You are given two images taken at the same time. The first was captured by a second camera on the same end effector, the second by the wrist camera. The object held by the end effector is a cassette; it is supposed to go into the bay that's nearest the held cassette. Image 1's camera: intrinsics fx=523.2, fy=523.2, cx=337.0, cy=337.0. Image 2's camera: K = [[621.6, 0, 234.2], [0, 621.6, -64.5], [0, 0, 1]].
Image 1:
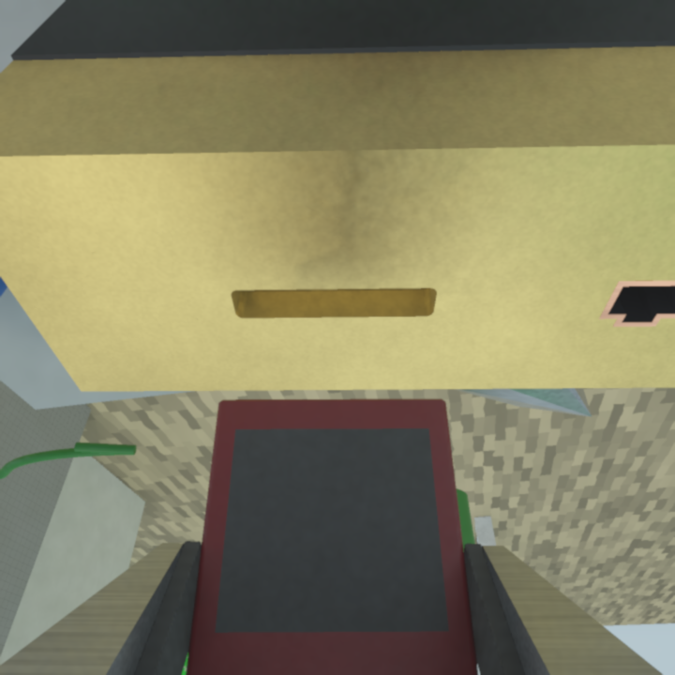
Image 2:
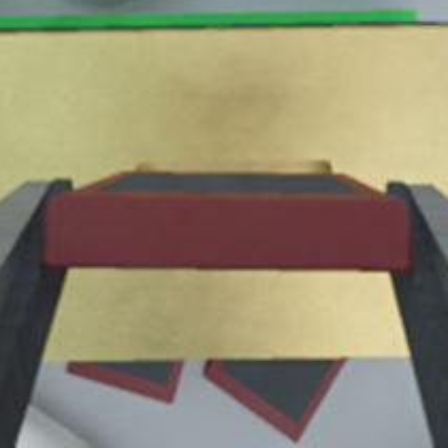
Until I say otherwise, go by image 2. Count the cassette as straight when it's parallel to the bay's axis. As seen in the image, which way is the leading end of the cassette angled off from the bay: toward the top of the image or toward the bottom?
bottom

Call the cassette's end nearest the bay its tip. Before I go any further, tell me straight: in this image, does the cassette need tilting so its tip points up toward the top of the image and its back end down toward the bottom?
Yes

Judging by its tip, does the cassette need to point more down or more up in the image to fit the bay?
up

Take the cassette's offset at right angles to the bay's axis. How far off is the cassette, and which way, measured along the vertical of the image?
3 mm toward the top

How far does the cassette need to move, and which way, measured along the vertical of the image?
3 mm toward the bottom

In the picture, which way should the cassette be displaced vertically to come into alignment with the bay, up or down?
Down
